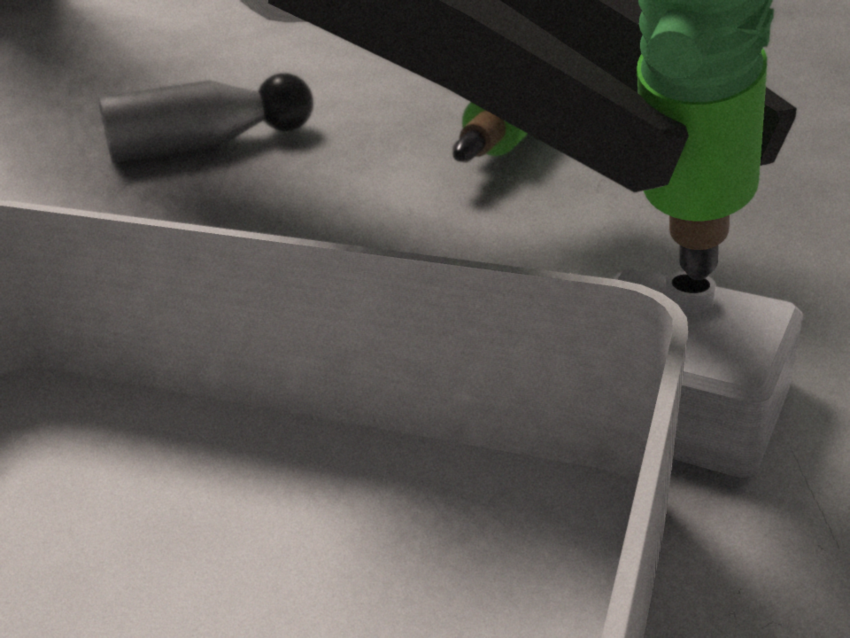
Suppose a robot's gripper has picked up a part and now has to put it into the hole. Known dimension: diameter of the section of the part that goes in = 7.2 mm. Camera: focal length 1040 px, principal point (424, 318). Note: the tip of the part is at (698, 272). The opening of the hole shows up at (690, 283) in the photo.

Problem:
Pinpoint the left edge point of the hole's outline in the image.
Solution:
(671, 281)

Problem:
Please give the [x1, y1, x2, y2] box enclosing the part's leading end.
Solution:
[688, 264, 709, 280]

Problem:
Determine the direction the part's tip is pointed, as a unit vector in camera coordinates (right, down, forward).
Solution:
[0.19, 0.63, 0.75]

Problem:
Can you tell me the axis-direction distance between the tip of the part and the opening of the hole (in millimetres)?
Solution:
13 mm

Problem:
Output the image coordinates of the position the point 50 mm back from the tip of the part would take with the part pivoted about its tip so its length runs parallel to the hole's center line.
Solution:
(730, 18)

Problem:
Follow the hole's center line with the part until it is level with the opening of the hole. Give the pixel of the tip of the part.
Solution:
(691, 328)

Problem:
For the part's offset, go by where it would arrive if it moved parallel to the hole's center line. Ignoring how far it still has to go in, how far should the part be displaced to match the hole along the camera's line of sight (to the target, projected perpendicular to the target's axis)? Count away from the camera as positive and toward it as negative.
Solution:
+18 mm

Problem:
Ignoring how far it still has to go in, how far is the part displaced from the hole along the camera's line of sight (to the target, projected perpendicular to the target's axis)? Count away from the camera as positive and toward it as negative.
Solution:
-18 mm

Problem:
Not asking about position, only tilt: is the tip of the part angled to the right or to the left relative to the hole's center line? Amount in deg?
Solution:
Right, 4.1°

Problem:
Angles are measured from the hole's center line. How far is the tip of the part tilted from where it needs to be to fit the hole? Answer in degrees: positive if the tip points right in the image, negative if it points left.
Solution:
+4.1°

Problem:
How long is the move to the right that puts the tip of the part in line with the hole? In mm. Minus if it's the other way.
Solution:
-1

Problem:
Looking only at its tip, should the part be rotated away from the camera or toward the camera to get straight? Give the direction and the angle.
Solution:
Toward the camera, 19.3°

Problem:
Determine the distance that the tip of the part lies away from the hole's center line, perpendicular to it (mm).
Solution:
18 mm
